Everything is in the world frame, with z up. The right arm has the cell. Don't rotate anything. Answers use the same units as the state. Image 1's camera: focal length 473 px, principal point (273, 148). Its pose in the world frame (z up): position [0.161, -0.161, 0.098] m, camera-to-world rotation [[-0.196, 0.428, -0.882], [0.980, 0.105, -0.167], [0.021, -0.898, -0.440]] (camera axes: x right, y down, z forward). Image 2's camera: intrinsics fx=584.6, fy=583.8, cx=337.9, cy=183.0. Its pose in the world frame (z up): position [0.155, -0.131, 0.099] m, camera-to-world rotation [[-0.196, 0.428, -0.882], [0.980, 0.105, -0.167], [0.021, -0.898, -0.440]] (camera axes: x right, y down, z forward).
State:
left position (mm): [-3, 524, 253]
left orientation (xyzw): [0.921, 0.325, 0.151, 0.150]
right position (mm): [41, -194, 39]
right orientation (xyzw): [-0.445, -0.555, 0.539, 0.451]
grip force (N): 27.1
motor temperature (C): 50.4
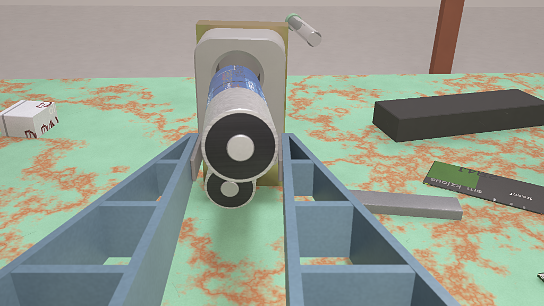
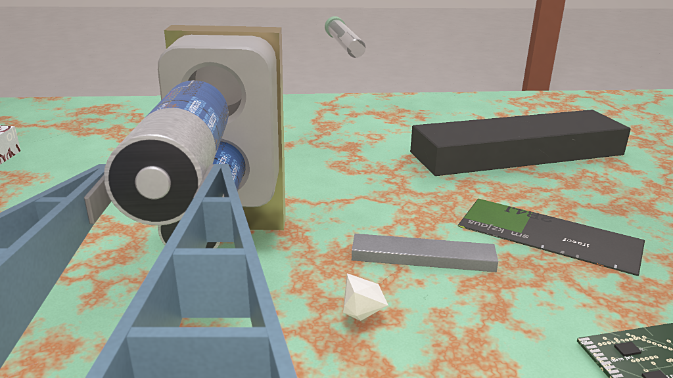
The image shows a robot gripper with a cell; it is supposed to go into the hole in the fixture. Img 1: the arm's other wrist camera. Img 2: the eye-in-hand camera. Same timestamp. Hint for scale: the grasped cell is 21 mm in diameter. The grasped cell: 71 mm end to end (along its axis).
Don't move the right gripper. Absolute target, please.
[41, -194, 39]

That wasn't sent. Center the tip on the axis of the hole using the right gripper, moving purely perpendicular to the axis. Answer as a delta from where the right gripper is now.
[0, -1, -5]

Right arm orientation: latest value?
[-0.445, -0.555, 0.539, 0.451]
